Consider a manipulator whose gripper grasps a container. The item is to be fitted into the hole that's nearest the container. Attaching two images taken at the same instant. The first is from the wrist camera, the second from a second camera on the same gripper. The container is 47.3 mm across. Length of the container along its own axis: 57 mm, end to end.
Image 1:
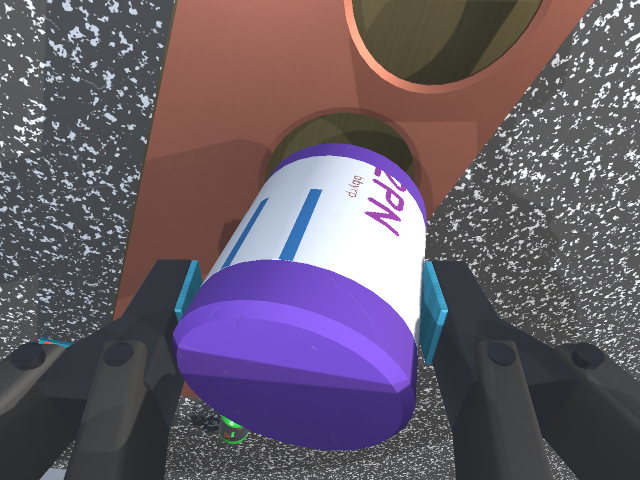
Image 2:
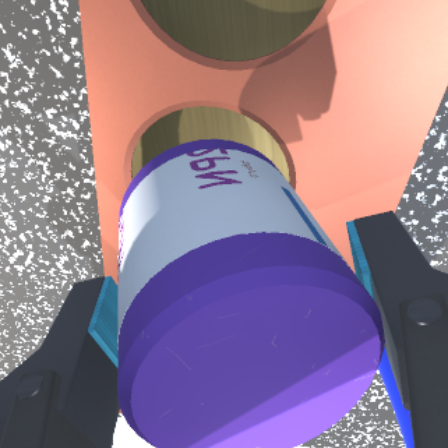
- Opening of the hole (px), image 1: (340, 186)
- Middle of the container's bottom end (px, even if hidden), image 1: (342, 214)
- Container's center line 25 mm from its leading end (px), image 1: (323, 274)
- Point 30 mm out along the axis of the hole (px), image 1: (352, 247)
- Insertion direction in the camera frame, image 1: [-0.07, -0.65, 0.76]
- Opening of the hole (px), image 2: (209, 183)
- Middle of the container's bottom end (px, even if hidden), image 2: (207, 218)
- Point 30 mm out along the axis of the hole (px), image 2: (195, 246)
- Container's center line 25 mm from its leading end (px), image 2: (225, 272)
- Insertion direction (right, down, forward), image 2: [0.06, -0.60, 0.79]
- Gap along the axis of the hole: 16.9 mm
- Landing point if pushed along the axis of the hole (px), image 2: (214, 185)
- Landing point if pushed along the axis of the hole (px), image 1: (337, 183)
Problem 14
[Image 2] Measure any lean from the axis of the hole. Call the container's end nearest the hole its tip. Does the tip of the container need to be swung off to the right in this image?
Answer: Yes.
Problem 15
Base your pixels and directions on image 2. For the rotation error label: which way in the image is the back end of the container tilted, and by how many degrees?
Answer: Right, 15°
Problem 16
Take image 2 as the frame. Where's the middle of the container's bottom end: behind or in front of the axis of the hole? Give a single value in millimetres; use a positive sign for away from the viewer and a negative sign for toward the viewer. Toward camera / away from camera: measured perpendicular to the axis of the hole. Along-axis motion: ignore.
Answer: 0.4
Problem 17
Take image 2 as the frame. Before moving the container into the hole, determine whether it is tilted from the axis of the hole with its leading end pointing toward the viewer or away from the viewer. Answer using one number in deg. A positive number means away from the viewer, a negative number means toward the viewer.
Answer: 9
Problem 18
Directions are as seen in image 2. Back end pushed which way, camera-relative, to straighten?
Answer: Away from the camera.
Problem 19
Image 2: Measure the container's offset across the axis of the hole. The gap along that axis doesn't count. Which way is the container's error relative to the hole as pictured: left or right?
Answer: Right
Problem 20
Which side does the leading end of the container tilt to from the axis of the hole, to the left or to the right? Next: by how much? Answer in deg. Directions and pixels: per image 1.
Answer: 17° right
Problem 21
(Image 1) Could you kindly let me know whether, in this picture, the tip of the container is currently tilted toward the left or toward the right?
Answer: The tip is tilted toward the right.
